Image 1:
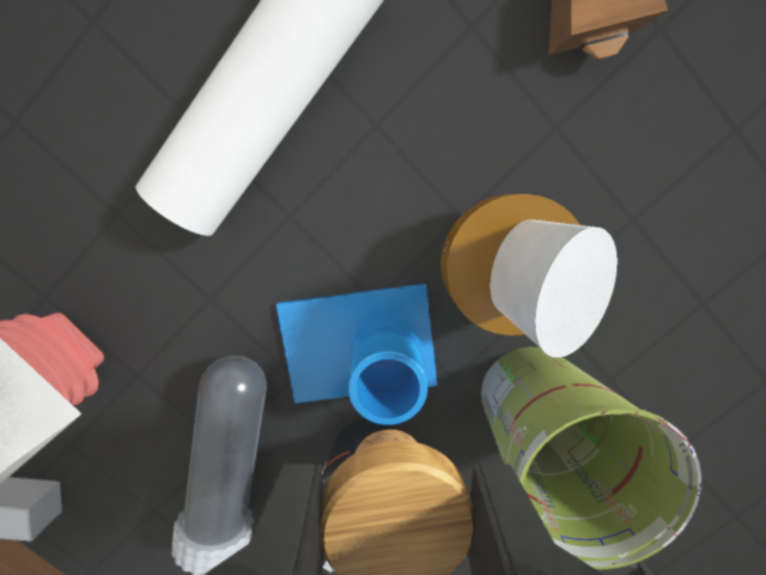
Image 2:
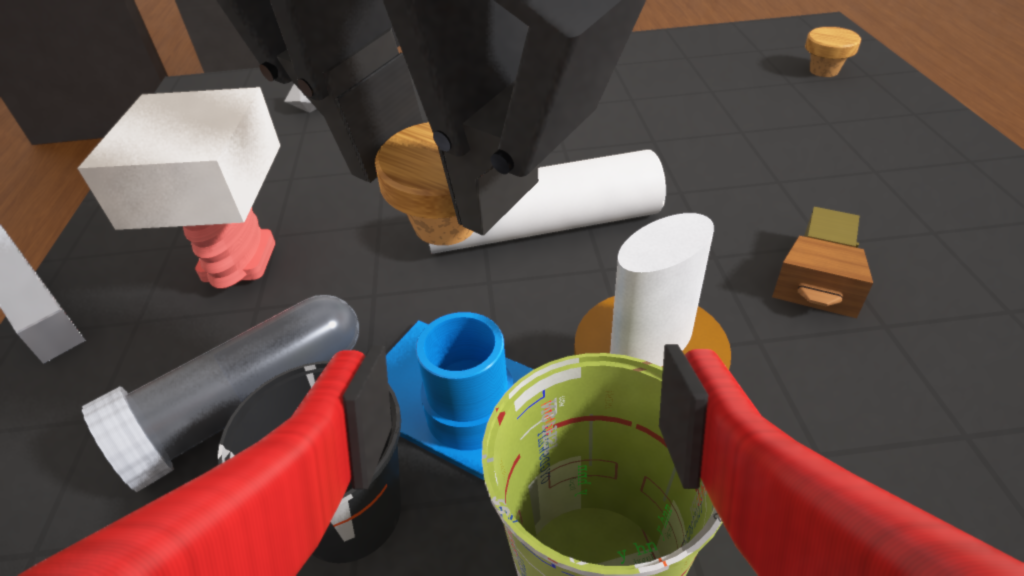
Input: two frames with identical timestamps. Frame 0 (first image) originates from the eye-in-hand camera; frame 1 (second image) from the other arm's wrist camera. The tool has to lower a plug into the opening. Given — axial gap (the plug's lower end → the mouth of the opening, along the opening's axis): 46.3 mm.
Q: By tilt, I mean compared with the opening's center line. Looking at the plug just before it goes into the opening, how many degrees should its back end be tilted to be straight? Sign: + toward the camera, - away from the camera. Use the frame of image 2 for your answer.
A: -4°
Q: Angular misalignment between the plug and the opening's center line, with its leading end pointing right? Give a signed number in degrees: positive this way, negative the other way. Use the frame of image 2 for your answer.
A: -2
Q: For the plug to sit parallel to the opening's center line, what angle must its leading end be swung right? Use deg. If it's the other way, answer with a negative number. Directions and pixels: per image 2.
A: 2
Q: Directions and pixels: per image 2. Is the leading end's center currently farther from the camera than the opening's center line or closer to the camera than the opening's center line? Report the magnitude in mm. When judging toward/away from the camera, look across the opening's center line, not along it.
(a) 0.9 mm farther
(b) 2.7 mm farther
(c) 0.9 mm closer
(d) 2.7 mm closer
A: b
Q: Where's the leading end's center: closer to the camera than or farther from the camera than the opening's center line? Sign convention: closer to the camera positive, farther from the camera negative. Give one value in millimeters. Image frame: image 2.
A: -2.7
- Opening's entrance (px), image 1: (387, 389)
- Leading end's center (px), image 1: (388, 460)
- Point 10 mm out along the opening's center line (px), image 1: (388, 402)
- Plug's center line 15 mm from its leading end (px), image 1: (394, 503)
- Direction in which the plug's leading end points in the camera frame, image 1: [-0.07, -0.23, 0.97]
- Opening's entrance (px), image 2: (459, 343)
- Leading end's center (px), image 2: (445, 224)
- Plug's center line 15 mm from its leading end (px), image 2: (440, 181)
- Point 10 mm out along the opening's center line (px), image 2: (455, 321)
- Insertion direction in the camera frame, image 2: [0.05, 0.72, 0.69]
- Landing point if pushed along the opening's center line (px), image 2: (463, 336)
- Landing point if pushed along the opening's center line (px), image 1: (385, 381)
